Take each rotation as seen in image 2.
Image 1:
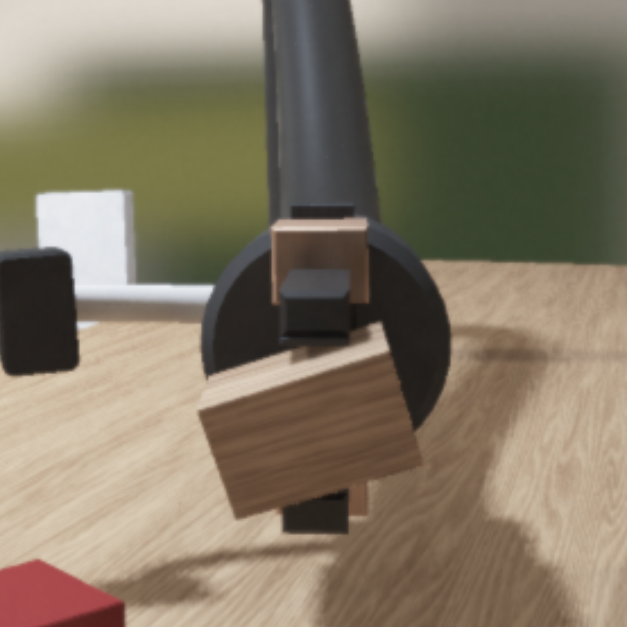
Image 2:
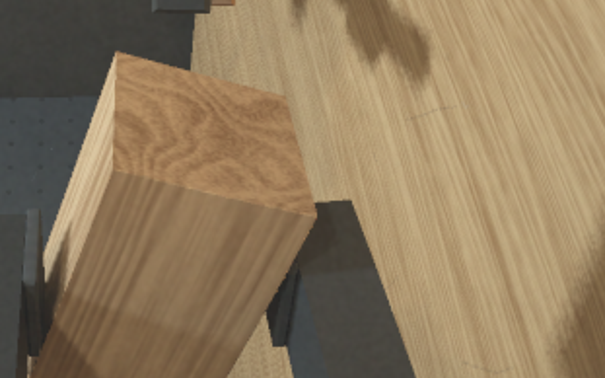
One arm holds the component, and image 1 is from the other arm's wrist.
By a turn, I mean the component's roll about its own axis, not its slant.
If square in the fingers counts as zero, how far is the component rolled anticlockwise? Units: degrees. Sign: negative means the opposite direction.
-17

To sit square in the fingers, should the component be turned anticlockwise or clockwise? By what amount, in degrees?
17° anticlockwise
